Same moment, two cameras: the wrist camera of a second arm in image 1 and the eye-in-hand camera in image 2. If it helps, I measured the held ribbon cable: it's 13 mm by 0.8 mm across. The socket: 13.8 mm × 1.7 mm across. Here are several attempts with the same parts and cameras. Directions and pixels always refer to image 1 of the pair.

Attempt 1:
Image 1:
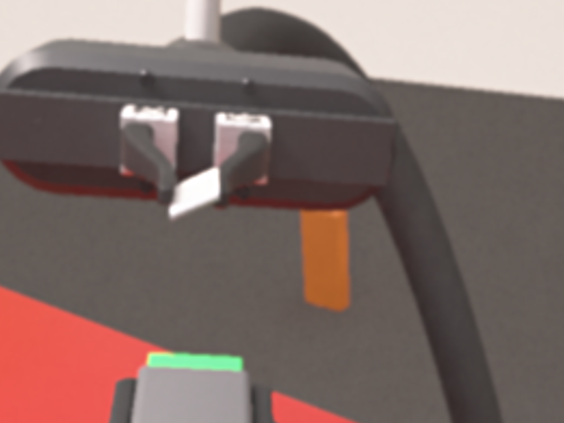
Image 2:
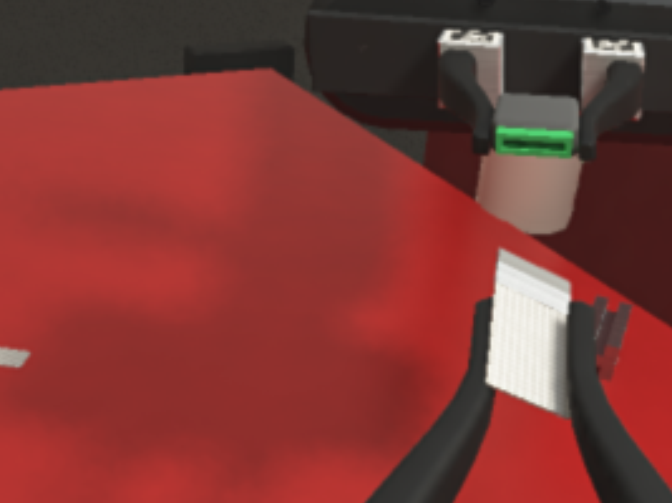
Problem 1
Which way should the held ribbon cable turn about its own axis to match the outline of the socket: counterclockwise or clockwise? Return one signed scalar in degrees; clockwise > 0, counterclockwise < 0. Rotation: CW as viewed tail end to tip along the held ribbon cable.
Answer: -27
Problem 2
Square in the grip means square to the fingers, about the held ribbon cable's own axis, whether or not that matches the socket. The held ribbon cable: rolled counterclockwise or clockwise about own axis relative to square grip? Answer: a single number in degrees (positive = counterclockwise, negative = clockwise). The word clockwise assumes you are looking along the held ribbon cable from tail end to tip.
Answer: -27
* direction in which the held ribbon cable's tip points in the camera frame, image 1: [0.08, 0.47, -0.88]

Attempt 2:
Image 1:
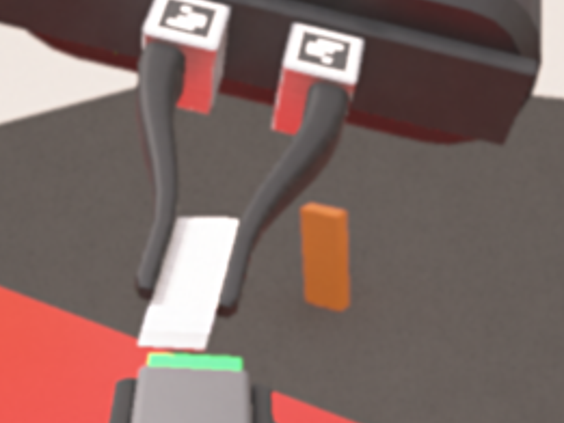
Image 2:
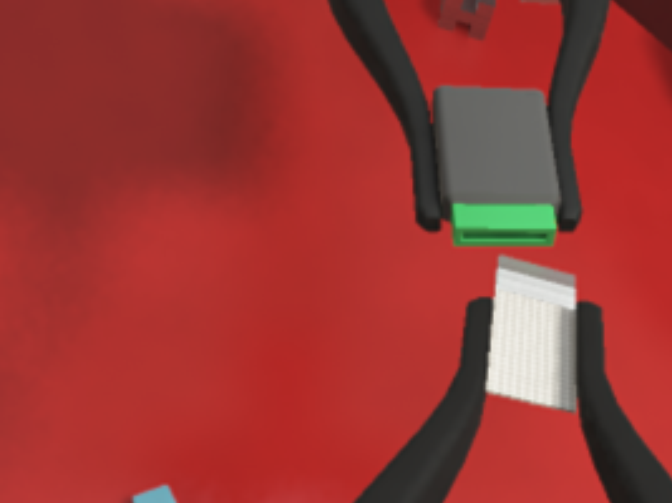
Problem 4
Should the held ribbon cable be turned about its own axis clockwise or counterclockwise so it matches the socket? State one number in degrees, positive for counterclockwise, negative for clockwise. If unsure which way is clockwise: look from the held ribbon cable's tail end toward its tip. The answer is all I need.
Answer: 11
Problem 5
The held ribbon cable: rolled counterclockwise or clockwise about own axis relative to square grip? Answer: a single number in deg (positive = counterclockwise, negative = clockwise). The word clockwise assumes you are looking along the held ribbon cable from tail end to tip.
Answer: -15
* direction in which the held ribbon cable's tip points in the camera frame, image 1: [-0.15, 0.83, -0.54]

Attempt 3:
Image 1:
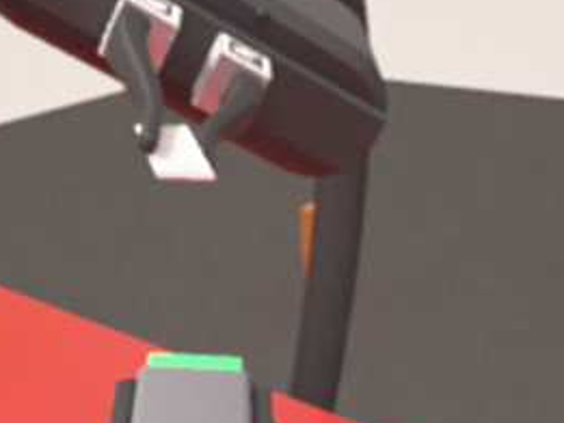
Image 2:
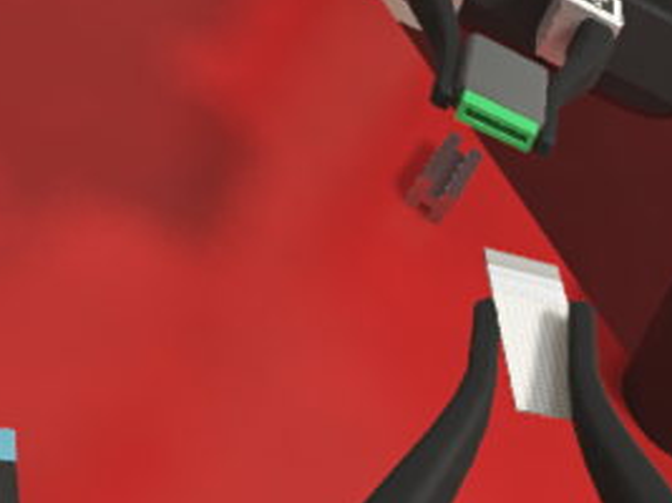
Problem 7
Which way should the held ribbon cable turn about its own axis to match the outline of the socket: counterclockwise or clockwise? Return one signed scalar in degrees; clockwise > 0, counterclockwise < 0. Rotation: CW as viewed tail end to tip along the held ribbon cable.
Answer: 2
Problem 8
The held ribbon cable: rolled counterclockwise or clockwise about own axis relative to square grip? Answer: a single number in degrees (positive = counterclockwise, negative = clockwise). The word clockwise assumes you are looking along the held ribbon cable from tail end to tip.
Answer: -23
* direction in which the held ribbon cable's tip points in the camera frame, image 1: [0.27, 0.61, -0.75]

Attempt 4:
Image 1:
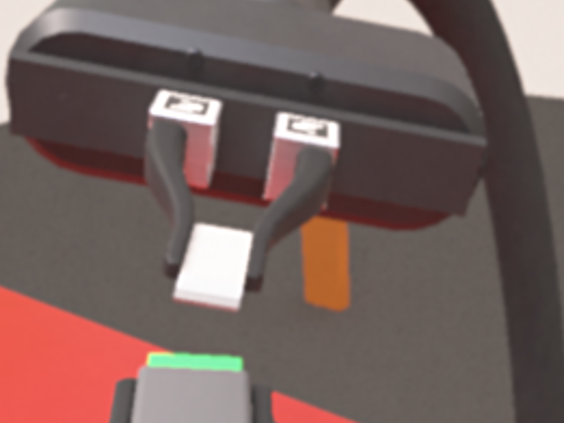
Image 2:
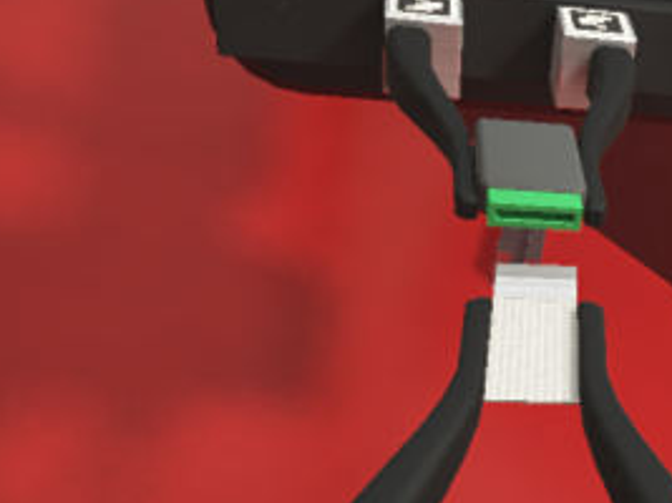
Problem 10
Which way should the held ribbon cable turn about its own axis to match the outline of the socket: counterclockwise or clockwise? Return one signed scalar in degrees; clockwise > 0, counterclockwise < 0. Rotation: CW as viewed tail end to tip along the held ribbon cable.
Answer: 4
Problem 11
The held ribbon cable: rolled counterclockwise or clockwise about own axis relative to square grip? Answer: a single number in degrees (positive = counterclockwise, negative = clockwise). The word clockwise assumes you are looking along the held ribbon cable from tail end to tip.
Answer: 0
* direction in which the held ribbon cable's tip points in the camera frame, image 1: [-0.05, 0.61, -0.79]

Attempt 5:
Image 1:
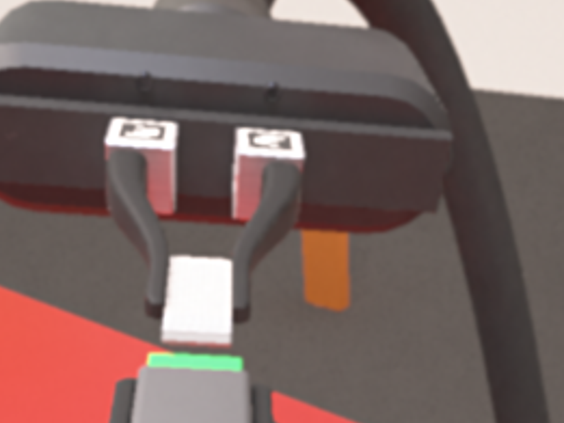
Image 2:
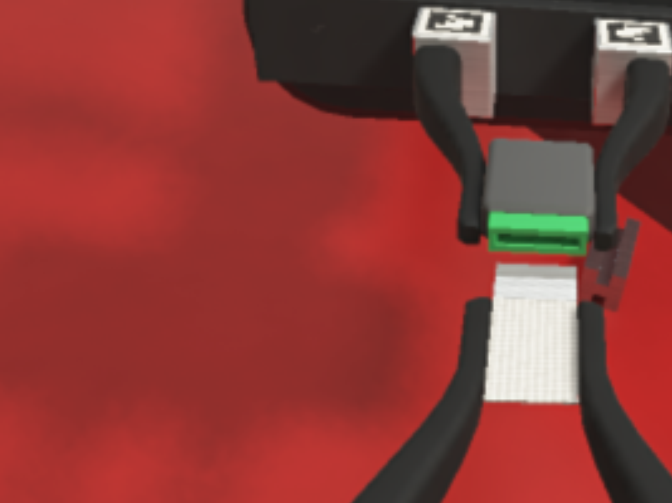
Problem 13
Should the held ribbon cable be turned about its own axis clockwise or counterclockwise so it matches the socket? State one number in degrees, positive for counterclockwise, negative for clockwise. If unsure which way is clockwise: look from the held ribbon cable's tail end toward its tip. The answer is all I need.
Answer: 0
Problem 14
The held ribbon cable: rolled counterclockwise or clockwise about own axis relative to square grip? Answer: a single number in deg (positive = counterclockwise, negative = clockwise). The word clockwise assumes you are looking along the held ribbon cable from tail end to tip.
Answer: 0
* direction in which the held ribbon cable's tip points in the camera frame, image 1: [0.05, 0.62, -0.78]
